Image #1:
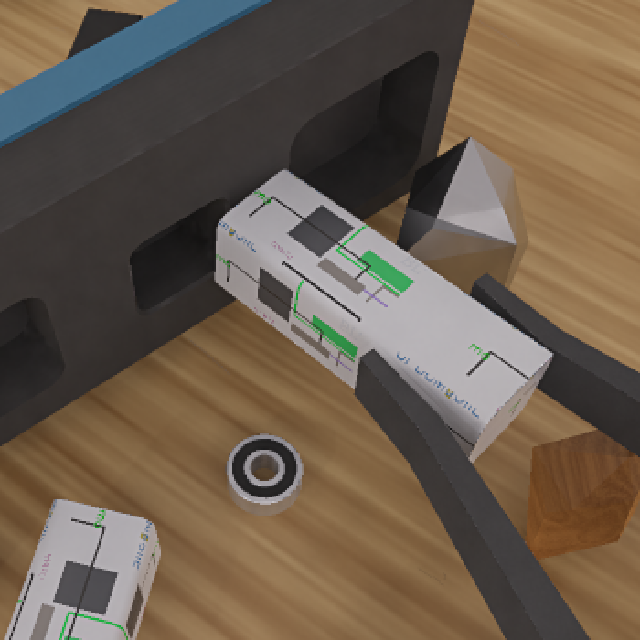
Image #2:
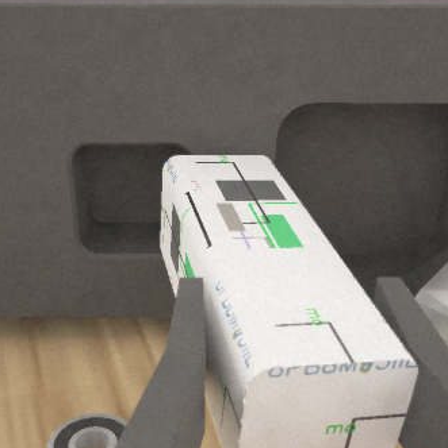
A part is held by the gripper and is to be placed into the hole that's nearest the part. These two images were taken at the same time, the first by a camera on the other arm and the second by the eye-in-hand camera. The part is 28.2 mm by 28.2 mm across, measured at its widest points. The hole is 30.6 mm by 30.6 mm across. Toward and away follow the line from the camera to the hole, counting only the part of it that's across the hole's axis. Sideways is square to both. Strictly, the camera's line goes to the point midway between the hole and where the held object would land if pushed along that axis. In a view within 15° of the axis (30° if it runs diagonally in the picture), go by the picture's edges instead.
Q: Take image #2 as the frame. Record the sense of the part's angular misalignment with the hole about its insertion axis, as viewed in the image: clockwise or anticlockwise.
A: clockwise
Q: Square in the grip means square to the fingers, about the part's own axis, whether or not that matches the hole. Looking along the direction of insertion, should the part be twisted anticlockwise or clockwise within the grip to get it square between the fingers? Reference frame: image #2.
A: anticlockwise
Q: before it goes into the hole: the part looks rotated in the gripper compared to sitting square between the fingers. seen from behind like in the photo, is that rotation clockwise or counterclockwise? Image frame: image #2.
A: clockwise
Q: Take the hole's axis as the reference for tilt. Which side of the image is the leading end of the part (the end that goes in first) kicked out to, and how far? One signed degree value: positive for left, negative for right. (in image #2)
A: 10.4°
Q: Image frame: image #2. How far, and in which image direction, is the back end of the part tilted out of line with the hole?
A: 10.4° to the right
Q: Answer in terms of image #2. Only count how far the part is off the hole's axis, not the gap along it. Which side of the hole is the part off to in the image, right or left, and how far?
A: Right, 21.2 mm
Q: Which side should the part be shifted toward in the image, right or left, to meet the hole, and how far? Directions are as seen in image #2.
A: Left, 21.2 mm
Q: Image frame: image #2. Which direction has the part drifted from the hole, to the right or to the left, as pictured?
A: It has drifted to the right.
